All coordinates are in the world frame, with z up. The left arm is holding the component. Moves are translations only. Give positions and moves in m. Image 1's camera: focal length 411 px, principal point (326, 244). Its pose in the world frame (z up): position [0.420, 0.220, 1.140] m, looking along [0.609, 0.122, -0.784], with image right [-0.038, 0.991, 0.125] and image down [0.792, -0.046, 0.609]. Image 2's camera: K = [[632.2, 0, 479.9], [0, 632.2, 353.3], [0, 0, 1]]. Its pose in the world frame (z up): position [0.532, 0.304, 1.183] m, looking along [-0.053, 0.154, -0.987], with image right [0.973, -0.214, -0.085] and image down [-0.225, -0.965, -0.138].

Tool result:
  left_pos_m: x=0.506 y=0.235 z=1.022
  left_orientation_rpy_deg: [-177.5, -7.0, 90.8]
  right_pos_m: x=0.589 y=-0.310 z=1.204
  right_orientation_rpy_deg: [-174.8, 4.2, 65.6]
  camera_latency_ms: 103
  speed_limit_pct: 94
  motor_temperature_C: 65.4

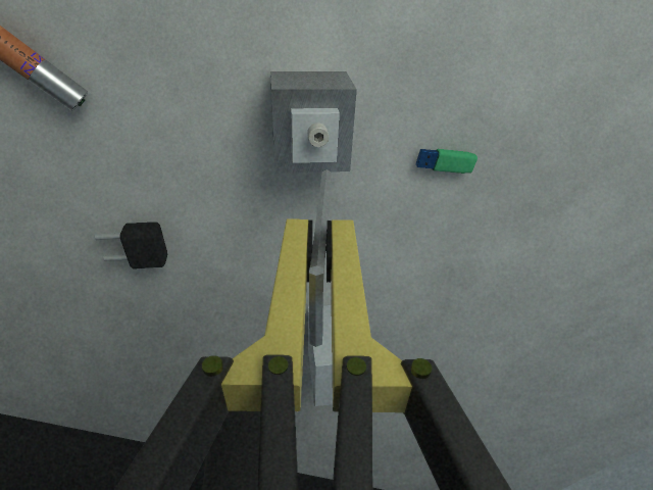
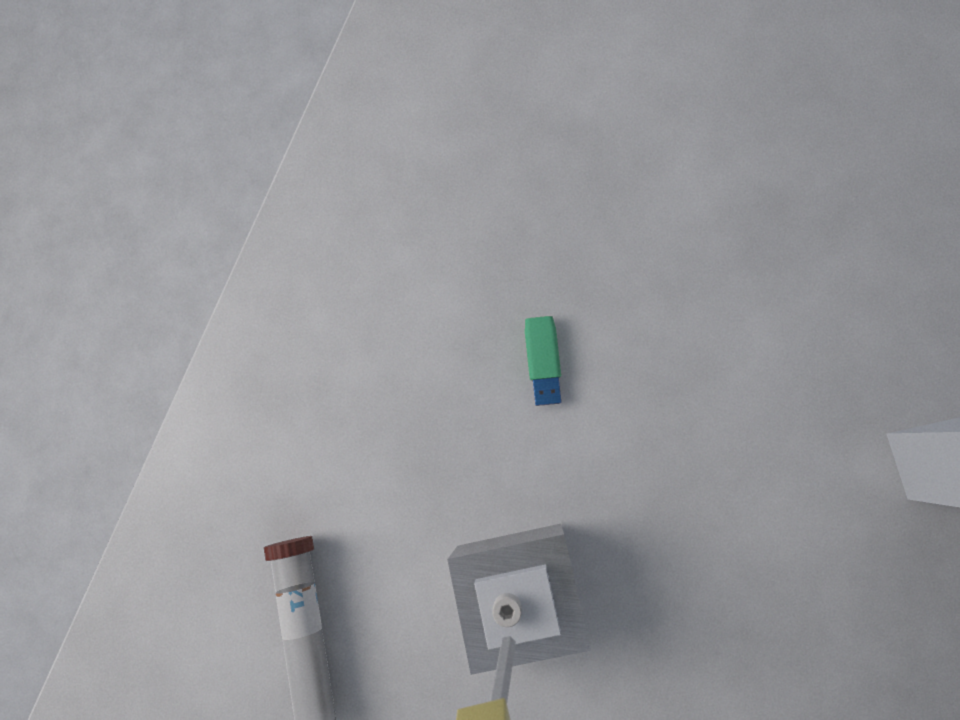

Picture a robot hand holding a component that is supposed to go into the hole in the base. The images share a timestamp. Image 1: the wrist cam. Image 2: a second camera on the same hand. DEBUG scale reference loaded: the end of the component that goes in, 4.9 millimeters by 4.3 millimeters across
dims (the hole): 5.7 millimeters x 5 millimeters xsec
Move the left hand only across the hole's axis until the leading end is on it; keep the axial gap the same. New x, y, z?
x=0.504 y=0.235 z=1.022

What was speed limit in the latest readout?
94%
